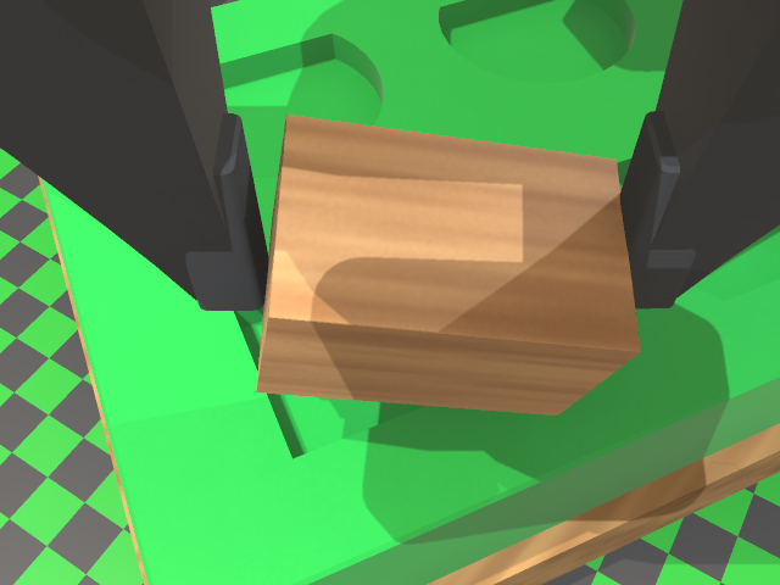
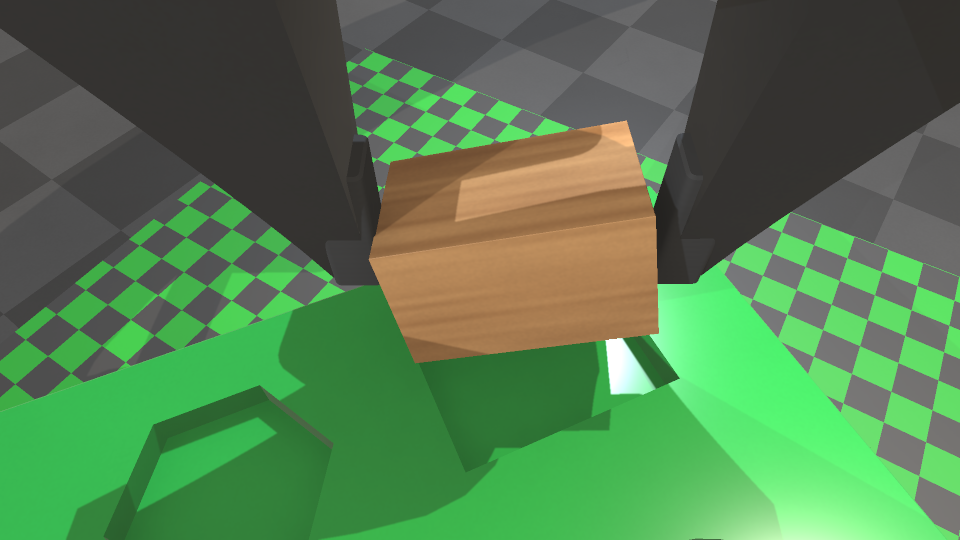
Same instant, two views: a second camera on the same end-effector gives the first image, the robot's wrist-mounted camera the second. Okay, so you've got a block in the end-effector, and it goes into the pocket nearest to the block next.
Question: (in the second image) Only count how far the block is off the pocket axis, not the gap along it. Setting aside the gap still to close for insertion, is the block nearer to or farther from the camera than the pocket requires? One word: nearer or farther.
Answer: farther

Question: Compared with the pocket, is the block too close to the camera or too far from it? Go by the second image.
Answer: Too far

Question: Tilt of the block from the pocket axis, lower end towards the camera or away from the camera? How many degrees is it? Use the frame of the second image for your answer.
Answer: 9 degrees towards

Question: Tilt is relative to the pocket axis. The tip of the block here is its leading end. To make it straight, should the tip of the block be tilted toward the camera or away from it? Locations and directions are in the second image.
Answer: The tip should be tilted 9° away from the camera.

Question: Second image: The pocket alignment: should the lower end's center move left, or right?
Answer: Right

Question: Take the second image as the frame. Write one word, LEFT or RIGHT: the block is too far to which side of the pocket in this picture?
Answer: LEFT

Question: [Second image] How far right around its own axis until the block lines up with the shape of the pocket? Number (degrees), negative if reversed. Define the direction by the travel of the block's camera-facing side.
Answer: +24

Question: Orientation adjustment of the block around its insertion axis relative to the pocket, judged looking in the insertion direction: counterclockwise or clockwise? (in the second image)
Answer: counterclockwise

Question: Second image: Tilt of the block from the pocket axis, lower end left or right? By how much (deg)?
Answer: 13 degrees right

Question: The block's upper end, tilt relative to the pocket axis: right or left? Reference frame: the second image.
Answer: Left
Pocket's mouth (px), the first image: [393, 329]
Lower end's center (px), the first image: [411, 316]
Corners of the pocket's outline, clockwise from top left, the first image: [232, 307], [475, 223], [560, 351], [292, 458]
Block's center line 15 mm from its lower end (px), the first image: [436, 272]
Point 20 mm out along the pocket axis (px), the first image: [393, 256]
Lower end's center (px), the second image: [530, 294]
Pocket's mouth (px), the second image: [541, 359]
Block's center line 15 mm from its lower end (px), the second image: [517, 237]
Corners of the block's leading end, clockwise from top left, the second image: [427, 262], [633, 232], [658, 334], [415, 363]
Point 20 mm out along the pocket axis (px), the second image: [549, 306]
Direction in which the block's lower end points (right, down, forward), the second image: [0.21, 0.72, 0.67]
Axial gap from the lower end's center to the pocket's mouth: 14.0 mm
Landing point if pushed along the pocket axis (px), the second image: [526, 331]
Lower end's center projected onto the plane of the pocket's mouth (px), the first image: [410, 363]
